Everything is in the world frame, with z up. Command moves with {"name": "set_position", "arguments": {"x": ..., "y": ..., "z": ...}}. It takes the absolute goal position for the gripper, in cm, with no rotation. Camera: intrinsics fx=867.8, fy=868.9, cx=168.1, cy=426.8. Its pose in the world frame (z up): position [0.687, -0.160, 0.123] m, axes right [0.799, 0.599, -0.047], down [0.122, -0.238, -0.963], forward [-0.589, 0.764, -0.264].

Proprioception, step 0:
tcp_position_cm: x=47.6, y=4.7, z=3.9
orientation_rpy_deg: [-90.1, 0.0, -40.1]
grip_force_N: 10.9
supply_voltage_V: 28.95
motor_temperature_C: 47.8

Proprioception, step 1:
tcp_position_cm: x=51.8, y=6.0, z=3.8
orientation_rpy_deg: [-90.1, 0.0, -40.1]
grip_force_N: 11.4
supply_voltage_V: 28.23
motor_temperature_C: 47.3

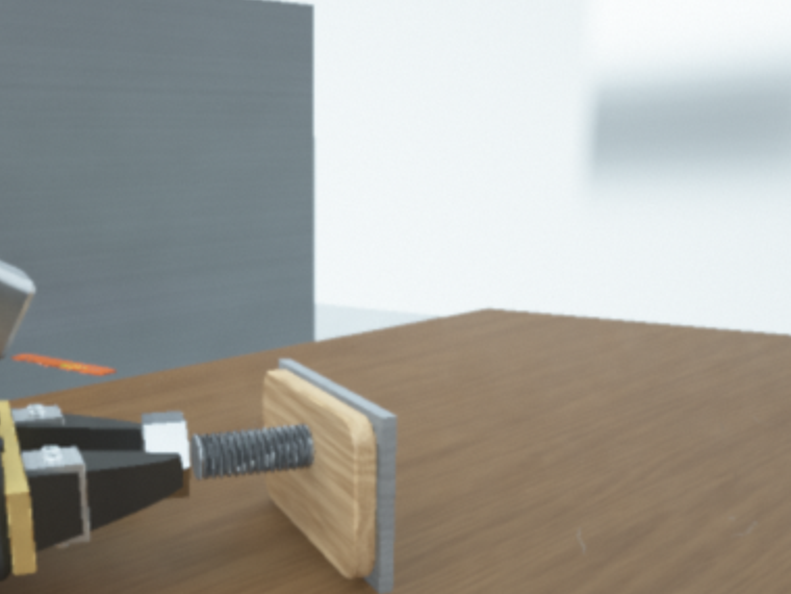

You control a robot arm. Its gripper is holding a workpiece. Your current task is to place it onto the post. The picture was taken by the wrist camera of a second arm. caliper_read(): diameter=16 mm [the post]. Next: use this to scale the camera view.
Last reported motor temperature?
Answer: 47.3 C
